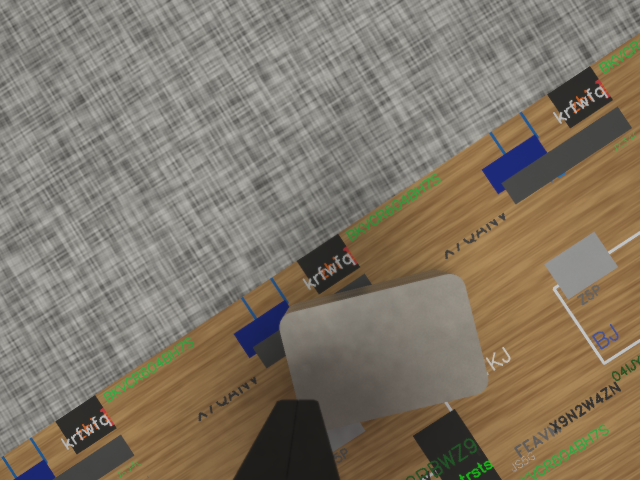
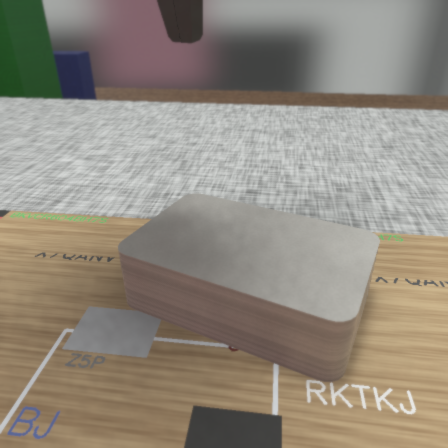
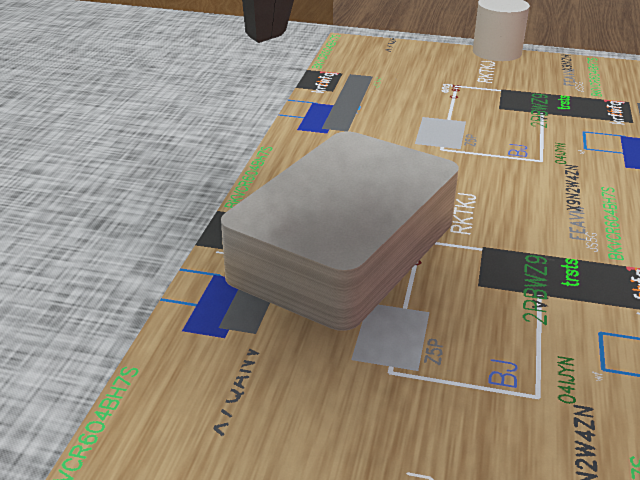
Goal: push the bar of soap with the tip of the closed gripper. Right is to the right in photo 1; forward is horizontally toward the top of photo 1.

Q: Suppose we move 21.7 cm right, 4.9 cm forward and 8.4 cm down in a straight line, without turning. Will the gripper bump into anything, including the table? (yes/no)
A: no
